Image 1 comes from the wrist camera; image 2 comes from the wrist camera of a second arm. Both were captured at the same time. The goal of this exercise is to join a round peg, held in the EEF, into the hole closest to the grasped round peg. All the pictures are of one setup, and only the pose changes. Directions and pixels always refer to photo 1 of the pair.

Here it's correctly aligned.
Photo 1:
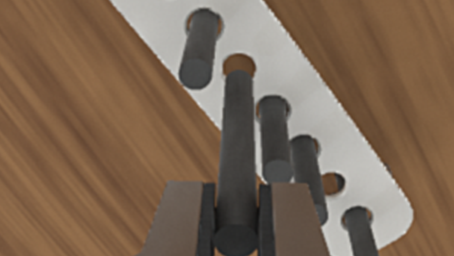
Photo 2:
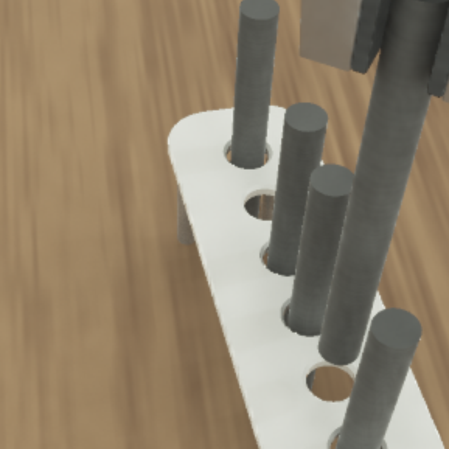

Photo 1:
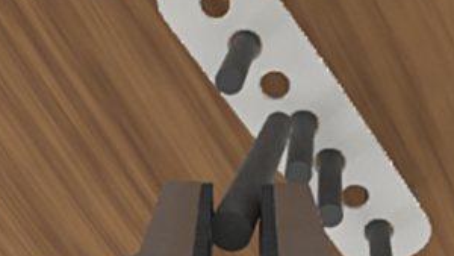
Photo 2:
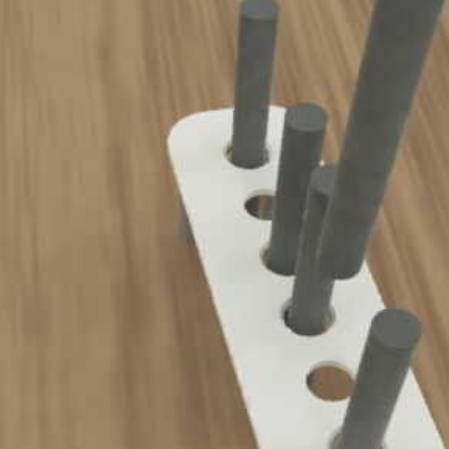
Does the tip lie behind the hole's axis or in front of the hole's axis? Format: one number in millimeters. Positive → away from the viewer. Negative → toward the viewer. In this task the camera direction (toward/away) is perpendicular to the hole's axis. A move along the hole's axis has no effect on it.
0.1

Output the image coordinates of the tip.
(279, 125)

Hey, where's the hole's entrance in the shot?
(274, 86)

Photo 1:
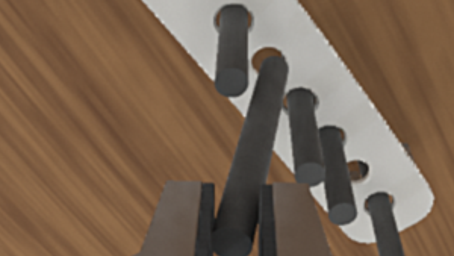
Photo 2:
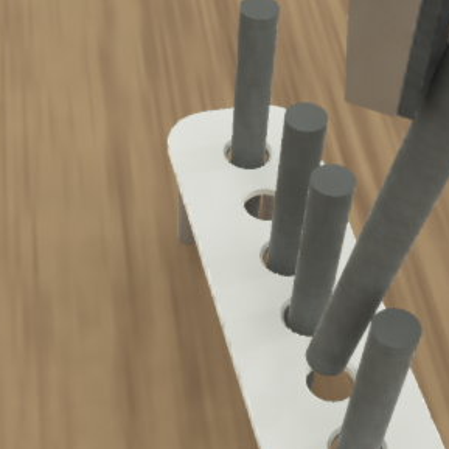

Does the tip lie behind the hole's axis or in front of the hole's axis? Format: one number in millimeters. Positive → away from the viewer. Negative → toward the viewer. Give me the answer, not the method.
-3.5

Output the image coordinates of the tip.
(274, 69)

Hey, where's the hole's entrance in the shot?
(268, 63)

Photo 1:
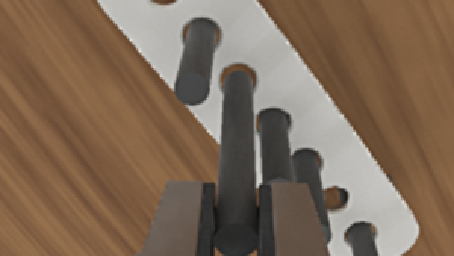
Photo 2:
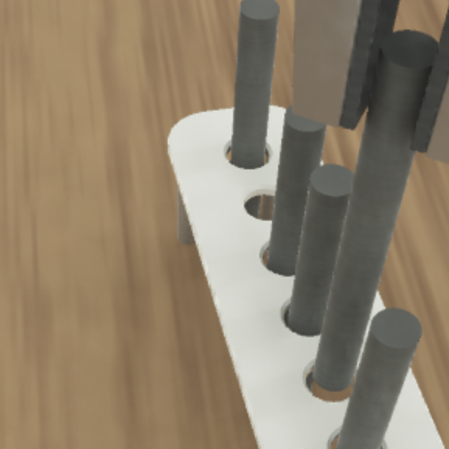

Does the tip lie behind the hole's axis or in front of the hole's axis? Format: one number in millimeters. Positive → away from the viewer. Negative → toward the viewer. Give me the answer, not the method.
0.5

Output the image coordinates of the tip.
(238, 84)

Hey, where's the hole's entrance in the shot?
(238, 81)
